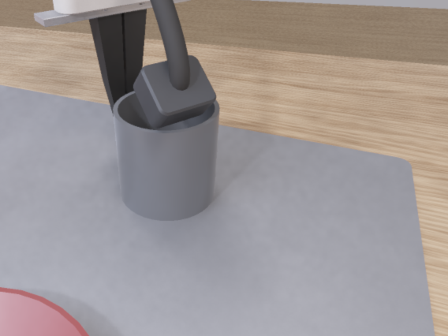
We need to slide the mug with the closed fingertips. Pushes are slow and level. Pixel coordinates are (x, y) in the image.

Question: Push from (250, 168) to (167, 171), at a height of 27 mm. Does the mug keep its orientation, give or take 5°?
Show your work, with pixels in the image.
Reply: In the image, it goes mostly left.
The center of mass is at (166, 153). Projected to the push's height, it's at (166, 159).
The push's line passes below the center of mass.
Pushing left, below the center of mass, turns it clockwise.
Answer: No
